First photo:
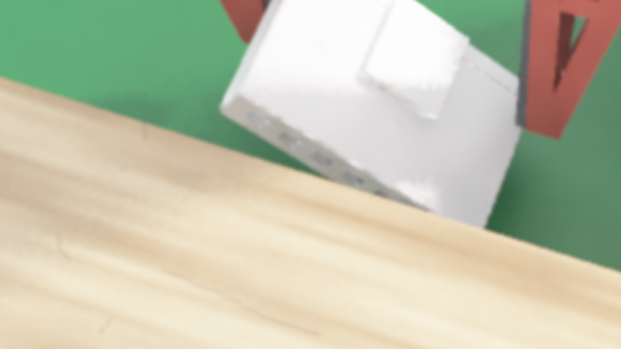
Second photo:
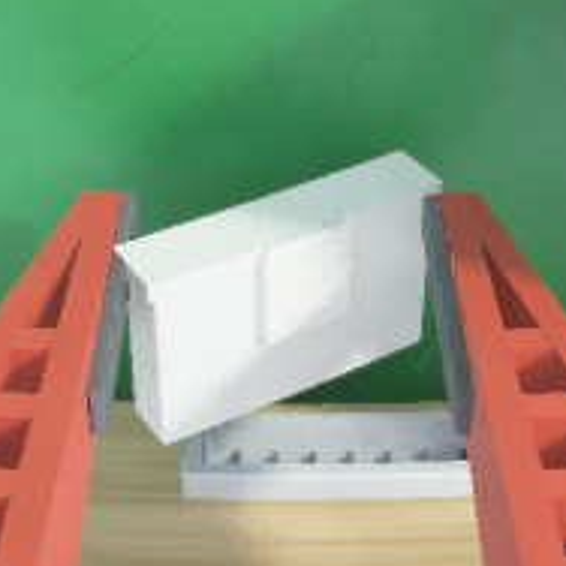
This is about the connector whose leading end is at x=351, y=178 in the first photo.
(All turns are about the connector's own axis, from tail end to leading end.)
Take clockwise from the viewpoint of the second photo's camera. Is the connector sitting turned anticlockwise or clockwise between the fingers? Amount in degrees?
anticlockwise, 31.8°
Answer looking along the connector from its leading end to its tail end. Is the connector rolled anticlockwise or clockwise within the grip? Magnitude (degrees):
clockwise, 31.8°
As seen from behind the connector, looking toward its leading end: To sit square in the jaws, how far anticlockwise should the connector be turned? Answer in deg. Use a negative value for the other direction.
-31.8
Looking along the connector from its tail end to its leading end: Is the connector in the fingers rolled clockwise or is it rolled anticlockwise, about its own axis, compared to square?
anticlockwise
